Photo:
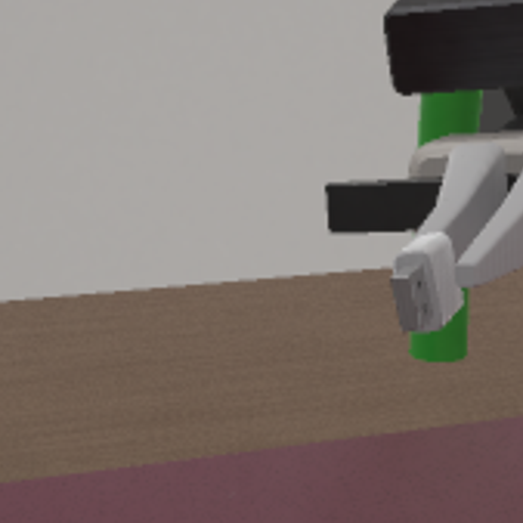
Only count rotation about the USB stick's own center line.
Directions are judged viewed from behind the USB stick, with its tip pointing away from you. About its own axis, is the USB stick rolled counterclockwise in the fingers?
no
